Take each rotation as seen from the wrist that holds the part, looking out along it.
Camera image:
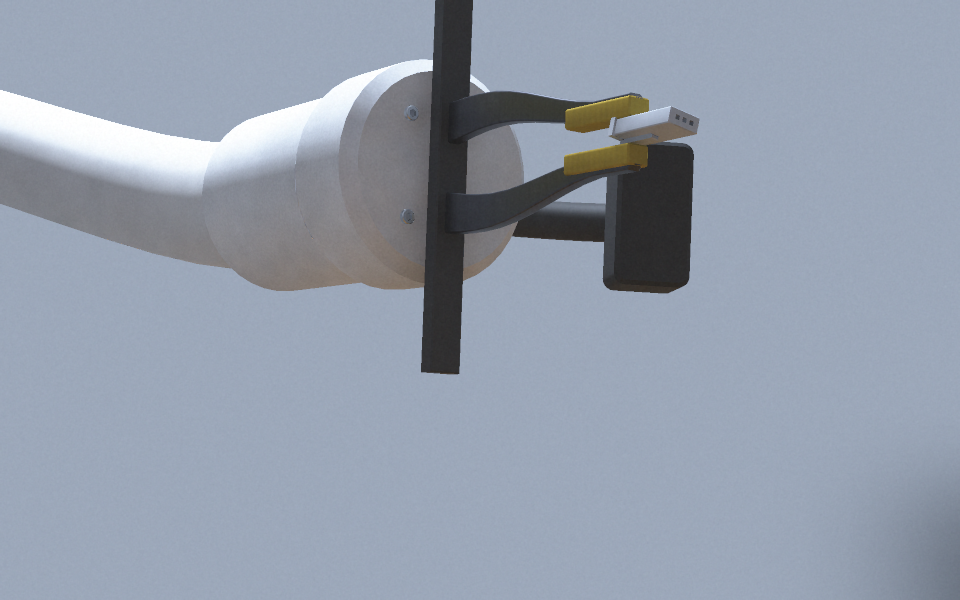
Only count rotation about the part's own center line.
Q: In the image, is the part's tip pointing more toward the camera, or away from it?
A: Toward
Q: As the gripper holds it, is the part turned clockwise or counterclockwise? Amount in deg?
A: 12 degrees counterclockwise
